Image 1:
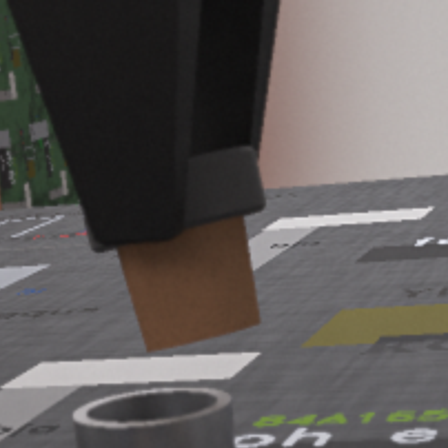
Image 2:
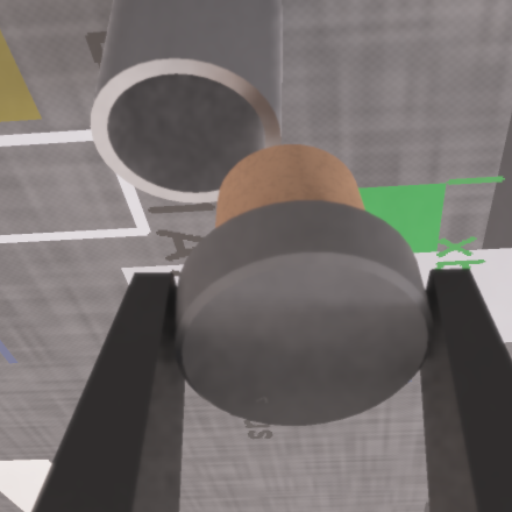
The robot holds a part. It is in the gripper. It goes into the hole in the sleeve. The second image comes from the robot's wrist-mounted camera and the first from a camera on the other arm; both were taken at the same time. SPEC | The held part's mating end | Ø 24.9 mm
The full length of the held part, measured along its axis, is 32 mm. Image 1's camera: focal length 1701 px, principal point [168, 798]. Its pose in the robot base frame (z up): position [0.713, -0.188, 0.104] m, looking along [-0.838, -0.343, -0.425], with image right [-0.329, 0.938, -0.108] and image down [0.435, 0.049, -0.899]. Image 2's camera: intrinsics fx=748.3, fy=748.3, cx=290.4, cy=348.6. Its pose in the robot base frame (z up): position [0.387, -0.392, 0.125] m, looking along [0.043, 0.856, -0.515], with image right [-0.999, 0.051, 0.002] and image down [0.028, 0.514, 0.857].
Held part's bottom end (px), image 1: [203, 337]
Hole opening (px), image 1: [151, 406]
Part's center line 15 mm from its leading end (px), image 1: [185, 259]
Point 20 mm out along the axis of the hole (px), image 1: [139, 299]
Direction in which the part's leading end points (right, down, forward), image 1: [0.24, 0.93, 0.29]
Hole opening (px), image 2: [187, 138]
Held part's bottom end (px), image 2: [288, 205]
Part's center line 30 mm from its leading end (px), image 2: [304, 343]
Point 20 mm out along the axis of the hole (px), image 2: [177, 234]
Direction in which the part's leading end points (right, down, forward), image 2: [-0.07, -0.75, 0.65]
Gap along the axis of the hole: 9.5 mm
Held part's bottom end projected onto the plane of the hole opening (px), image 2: [288, 162]
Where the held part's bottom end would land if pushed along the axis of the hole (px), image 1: [208, 385]

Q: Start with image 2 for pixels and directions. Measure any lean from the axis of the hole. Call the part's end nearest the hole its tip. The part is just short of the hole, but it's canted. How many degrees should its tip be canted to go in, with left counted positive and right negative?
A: -3°

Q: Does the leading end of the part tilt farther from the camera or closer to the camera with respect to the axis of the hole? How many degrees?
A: Farther, 10°

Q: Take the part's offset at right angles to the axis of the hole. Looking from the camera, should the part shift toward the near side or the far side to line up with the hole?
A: Near side

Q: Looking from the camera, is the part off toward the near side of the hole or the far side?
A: Far side

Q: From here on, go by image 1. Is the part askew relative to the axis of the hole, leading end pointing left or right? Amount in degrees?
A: Right, 7°
